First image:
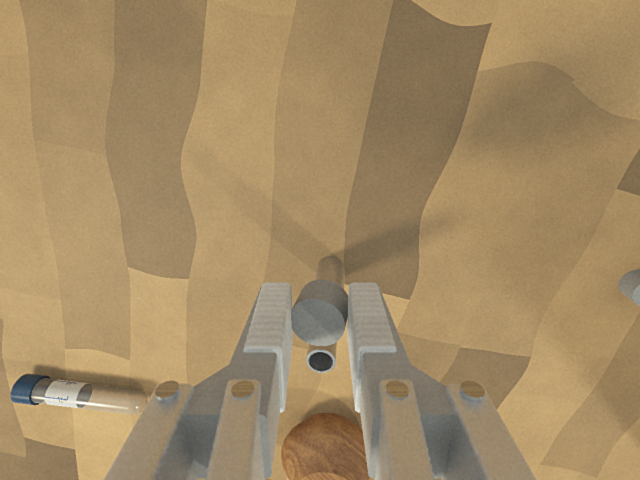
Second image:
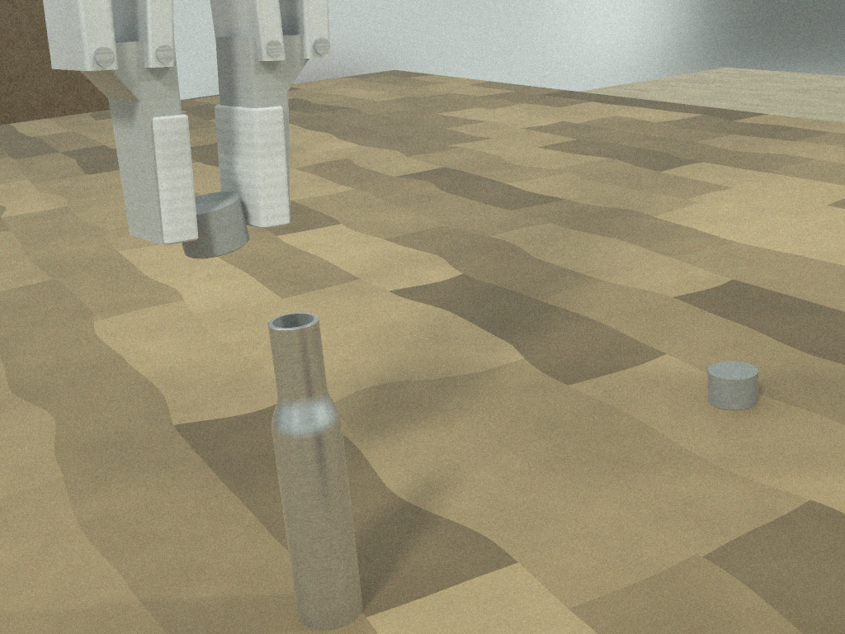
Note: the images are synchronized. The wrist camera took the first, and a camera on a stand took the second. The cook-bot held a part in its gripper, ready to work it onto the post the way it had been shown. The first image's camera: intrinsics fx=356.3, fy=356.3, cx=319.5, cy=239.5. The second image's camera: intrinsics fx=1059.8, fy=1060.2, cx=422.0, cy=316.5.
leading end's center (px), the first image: x=324, y=301
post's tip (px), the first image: x=320, y=361
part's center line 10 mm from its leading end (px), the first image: x=318, y=318
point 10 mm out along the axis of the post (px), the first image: x=318, y=379
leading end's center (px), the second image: x=217, y=246
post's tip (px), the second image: x=293, y=320
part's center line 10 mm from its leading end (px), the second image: x=208, y=211
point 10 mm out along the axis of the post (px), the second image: x=288, y=281
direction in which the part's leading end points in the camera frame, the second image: [0.17, 0.90, 0.41]
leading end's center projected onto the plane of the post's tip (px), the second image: x=224, y=290
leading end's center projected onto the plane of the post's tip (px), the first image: x=326, y=283
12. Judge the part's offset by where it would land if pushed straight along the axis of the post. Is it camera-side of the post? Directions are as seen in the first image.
Yes.
